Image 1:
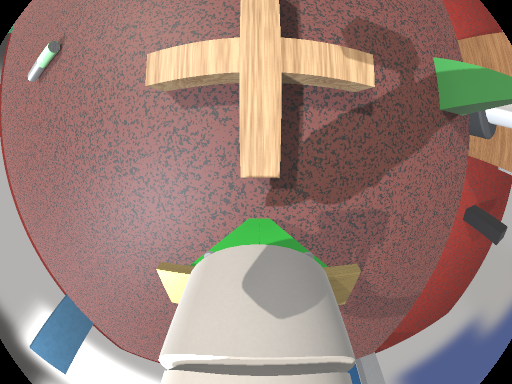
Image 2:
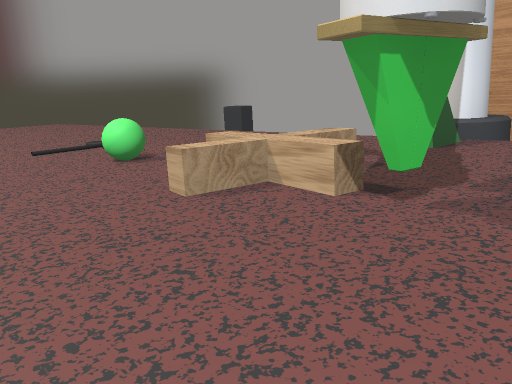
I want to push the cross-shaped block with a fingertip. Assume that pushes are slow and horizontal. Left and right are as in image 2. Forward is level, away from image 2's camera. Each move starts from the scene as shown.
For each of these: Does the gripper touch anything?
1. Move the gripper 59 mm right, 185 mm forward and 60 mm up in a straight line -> No.
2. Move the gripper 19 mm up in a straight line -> No.
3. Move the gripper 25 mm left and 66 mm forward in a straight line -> Yes.
